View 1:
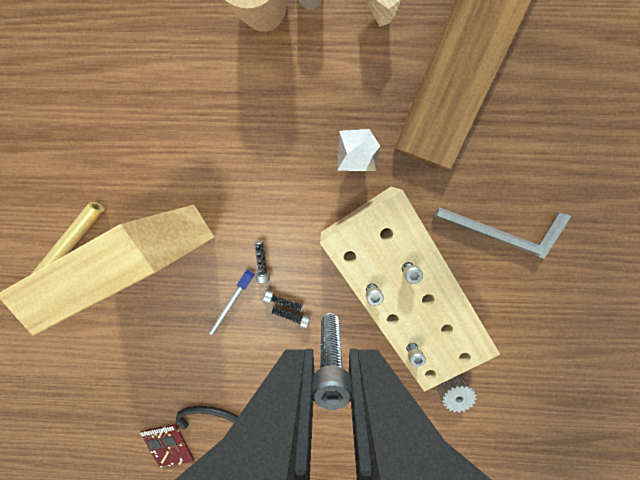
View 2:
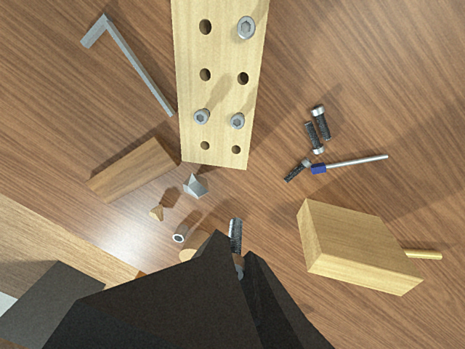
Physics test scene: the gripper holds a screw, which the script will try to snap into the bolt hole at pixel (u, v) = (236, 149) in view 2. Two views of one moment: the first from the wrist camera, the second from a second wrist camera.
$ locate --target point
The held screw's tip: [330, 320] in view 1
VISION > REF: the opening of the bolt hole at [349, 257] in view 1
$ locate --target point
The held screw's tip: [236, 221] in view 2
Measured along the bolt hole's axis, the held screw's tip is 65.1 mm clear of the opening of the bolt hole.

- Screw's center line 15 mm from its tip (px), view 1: [331, 356]
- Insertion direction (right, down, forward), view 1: [0.03, -0.26, 0.96]
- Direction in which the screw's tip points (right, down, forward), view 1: [0.02, -0.37, 0.93]
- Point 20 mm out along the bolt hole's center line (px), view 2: [232, 162]
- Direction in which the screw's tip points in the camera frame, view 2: [0.08, -0.43, 0.90]
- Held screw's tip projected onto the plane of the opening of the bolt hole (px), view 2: [247, 159]
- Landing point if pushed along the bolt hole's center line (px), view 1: [329, 255]
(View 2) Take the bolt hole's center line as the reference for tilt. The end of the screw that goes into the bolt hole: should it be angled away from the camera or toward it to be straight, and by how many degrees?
Toward the camera, 6.1°
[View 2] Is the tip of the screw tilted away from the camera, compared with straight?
Yes
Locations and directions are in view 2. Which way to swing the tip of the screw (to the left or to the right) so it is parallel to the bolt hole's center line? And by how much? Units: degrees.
2.4 deg right
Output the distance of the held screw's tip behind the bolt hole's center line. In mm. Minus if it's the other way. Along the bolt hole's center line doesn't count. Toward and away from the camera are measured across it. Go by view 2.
6.0
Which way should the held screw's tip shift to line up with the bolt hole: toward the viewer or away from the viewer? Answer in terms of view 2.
Toward
